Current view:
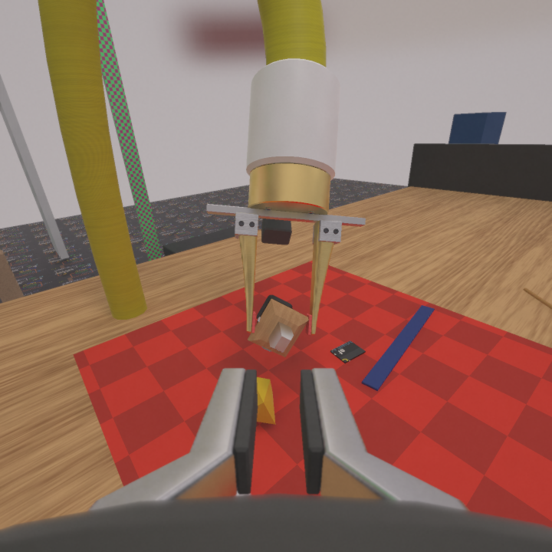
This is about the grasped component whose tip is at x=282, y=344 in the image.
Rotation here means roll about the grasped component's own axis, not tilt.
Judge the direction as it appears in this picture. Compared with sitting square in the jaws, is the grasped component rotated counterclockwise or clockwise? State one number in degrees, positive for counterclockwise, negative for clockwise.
-25
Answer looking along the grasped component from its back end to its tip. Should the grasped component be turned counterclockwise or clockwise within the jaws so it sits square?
clockwise
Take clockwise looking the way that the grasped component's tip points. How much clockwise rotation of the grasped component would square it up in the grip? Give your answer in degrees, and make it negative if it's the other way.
25
